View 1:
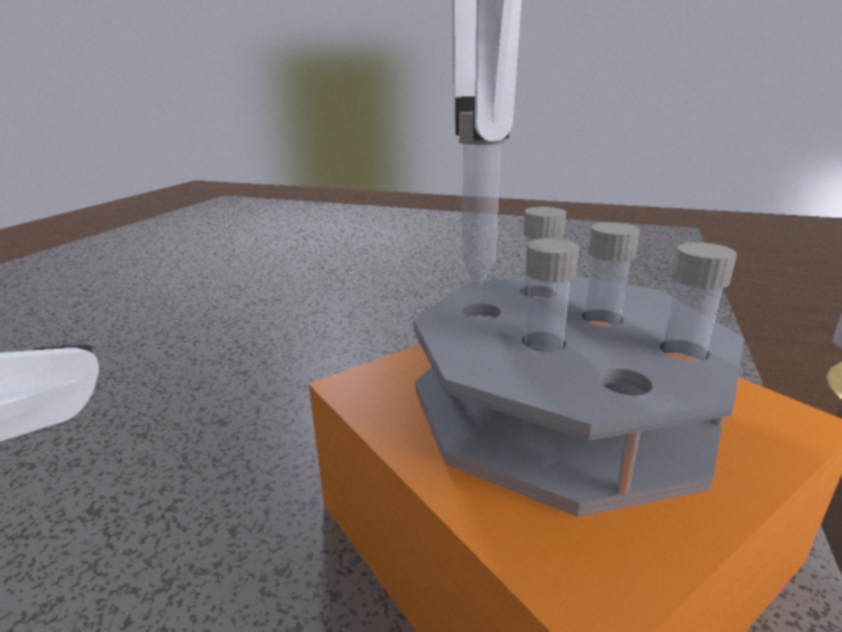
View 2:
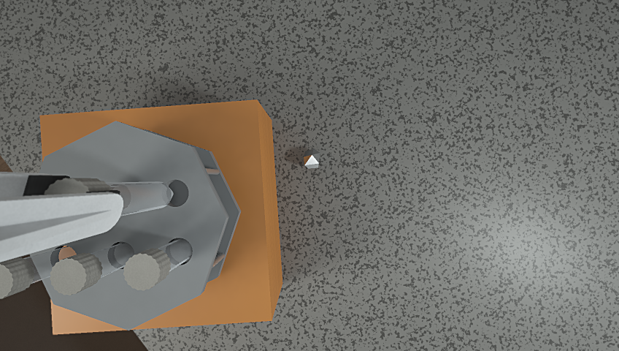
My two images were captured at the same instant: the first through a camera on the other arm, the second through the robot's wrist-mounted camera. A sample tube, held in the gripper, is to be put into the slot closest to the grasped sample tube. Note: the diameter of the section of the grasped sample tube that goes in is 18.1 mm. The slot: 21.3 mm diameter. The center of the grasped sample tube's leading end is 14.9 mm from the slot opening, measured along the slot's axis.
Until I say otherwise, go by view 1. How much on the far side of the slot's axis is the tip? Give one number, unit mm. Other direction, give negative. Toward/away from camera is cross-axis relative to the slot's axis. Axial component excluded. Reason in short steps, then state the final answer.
View 1: tip at (477, 284), slot at (481, 311)
View 2: tip at (170, 193), slot at (175, 193)
Let g be the gap along the axis, d the offset away from view 1's camera, and s the offset to the right in view 1
s ≈ -2.7 mm
In view 1 it looks 14.6 mm out along the axis: 0.91 g + 0.41 d = 14.6
In view 2 it looks 3.2 mm out along the axis: 0.44 g - 0.64 d + 0.63 s = 3.2
Solving: g = 14.9 mm, d = 2.6 mm
=> 2.6
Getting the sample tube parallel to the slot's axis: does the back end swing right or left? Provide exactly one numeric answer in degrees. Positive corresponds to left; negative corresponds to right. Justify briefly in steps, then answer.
Tip at (477, 284)
50 mm back along its center line: (480, 192)
If it were straight, that would be at (480, 192)
The difference has a component of 0.0 px right
At about 1.99 px/mm, that's 0.0 / 1.99 = 0.0 mm
Its back end leans asin(0.0 / 50) = 0° that way
=> 0
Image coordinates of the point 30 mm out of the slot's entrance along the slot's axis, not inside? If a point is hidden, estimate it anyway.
(483, 259)
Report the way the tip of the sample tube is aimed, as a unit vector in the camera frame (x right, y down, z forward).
[0.02, 0.91, 0.42]
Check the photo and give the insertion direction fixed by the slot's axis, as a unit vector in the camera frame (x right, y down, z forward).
[0.02, 0.91, 0.42]
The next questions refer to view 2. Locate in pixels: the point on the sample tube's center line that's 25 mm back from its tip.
(150, 195)
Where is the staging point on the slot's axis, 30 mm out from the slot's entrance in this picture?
(153, 195)
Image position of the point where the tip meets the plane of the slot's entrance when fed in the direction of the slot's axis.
(179, 192)
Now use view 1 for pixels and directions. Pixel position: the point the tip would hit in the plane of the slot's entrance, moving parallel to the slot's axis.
(476, 309)
